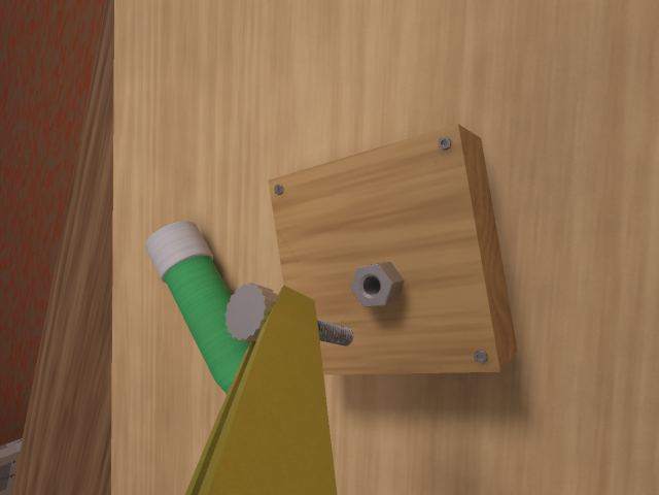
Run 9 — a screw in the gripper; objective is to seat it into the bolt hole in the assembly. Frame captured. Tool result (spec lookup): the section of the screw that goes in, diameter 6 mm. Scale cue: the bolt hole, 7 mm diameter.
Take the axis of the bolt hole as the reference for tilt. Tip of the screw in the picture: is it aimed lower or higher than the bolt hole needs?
lower
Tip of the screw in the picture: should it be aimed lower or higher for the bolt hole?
higher
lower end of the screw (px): (346, 337)
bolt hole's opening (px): (370, 286)
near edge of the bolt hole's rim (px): (378, 283)
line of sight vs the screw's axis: 36°
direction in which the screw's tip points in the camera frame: [0.60, 0.29, 0.75]
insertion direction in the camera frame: [0.52, -0.04, 0.85]
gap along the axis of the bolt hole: 23.5 mm
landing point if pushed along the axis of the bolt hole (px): (378, 324)
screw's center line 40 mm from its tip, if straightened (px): (266, 369)
